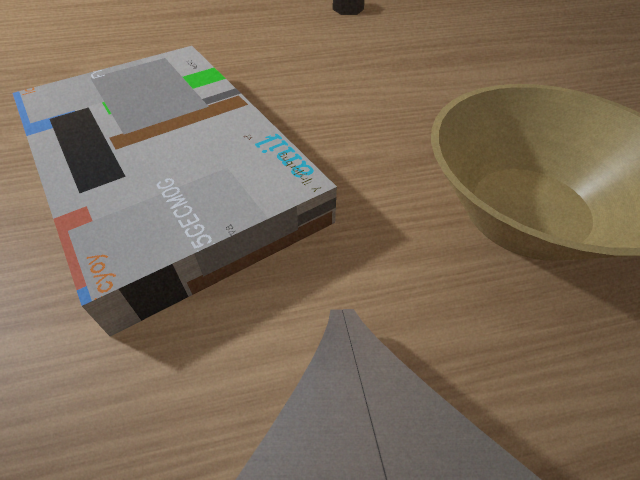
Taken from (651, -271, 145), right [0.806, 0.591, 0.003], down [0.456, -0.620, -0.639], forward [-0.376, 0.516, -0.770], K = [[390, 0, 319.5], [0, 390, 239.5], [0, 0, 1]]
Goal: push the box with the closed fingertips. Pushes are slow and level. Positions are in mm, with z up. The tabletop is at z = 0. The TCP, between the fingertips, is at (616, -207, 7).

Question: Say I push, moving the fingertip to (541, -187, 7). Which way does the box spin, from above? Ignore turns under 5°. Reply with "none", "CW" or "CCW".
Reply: none
